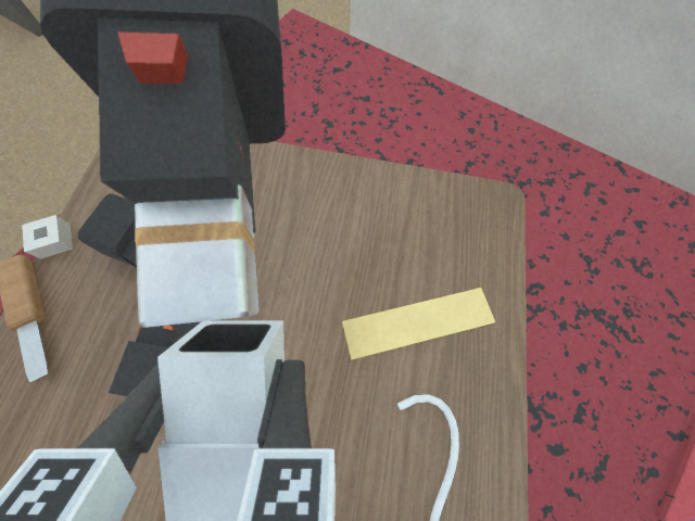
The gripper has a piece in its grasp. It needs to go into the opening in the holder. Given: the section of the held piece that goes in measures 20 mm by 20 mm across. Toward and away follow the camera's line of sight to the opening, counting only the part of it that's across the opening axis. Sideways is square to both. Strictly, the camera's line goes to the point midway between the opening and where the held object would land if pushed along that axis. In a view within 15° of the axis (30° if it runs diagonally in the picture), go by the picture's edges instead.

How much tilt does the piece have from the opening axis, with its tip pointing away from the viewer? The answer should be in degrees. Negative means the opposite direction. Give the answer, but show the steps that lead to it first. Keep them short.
If it were straight, the piece would be seen about 72° from end-on
It's seen about 89° from end-on
Its rear end leans 89 - 72 = 17° away from the viewer, so its tip points toward the viewer
Answer: -17
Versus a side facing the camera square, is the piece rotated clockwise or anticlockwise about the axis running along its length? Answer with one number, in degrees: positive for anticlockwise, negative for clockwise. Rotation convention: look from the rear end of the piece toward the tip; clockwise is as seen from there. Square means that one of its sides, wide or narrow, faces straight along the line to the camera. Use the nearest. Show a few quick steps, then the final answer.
Across its tip, its midline runs from x=159, y=325 to x=253, y=315
Square to the camera, that would run from x=156, y=325 to x=253, y=315
So it's rolled about 14° clockwise
Answer: -14
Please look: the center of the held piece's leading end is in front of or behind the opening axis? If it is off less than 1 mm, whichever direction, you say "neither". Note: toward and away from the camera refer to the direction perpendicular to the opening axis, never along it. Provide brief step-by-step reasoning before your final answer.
Tip at x=207, y=320, opening at x=229, y=336
Gap along the axis ≈ 13.9 mm
Pushed straight in, it lands at x=211, y=380
Its miss has a component of 40.0 px toward the viewer
Scale that way ≈ 1.61 px/mm
Offset = 40.0 / 1.61 = 24.8 mm
Answer: in front
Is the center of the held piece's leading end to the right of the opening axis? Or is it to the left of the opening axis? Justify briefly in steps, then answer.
Tip at x=207, y=320, opening at x=229, y=336
Gap along the axis ≈ 13.9 mm
Pushed straight in, it lands at x=211, y=380
Its miss has a component of 20.0 px to the left
Scale that way ≈ 4.19 px/mm
Offset = 20.0 / 4.19 = 4.8 mm
Answer: left
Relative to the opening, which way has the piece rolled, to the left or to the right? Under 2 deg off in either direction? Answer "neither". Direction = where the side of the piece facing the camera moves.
right
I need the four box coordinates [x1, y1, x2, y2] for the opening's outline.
[174, 323, 272, 352]
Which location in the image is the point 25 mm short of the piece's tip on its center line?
x=201, y=206
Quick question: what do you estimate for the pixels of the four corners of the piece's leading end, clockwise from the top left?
x=138, y=328, x=175, y=323, x=257, y=314, x=247, y=316
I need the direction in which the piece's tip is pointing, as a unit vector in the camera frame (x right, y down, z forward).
[0.10, 0.99, -0.11]
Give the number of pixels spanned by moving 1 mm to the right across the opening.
3.6
